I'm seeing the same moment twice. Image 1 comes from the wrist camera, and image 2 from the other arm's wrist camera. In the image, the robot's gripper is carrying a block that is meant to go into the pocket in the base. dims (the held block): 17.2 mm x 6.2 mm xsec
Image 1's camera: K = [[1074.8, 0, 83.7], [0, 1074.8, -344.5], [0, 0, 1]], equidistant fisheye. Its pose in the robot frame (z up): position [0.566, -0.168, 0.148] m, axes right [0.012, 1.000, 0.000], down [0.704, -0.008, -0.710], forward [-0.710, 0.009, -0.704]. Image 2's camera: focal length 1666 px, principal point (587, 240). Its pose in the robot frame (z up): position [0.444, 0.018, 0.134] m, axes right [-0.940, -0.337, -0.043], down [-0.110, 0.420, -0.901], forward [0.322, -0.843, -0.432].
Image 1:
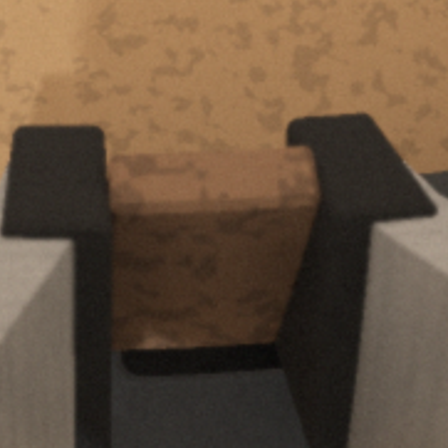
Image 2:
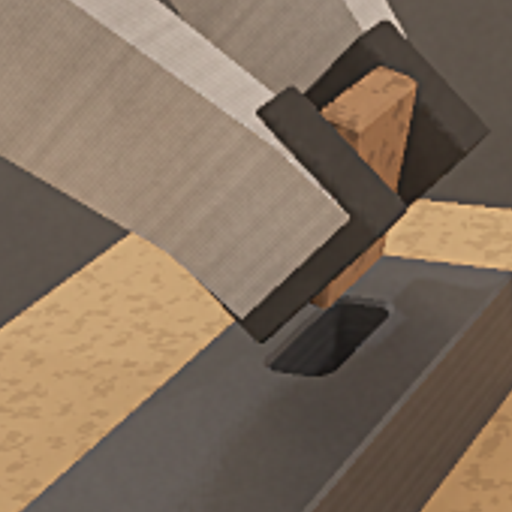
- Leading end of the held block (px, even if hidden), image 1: (189, 324)
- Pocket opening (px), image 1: (216, 331)
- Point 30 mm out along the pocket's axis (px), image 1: (255, 275)
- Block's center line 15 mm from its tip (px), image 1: (202, 253)
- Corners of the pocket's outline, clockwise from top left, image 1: (119, 295), (305, 285), (313, 364), (121, 376)
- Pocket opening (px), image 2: (330, 334)
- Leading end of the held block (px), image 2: (335, 275)
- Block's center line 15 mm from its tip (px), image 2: (353, 181)
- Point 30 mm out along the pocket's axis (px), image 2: (304, 127)
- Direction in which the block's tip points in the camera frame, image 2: [-0.23, 0.83, 0.51]
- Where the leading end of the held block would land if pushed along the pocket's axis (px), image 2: (341, 322)
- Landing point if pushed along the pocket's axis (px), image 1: (183, 334)
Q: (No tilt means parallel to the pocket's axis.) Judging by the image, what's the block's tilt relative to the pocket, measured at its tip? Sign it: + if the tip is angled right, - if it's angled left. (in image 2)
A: -14°
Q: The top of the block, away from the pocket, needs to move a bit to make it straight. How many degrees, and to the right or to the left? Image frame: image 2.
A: 14° to the left
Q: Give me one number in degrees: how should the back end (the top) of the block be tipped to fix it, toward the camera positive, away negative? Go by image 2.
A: -9°
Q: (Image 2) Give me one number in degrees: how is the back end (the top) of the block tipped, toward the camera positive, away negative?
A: +9°
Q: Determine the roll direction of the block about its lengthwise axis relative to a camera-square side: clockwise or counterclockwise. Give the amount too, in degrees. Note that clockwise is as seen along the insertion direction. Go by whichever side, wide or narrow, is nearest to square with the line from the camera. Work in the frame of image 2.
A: 22 degrees clockwise
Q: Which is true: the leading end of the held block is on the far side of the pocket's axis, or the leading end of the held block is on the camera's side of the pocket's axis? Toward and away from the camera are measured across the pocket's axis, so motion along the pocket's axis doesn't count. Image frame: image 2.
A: Far side
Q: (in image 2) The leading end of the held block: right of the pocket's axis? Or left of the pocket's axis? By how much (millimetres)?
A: 1.7 mm right
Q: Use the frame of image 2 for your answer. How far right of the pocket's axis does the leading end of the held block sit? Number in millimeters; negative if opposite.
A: 1.7
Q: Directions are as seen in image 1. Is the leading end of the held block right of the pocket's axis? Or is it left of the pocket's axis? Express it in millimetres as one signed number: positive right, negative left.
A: -3.5
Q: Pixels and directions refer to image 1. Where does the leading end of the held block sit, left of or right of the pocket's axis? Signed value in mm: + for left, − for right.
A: 3.5
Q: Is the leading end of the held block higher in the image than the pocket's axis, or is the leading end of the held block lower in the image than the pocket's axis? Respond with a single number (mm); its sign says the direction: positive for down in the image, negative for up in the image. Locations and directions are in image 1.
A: 0.2
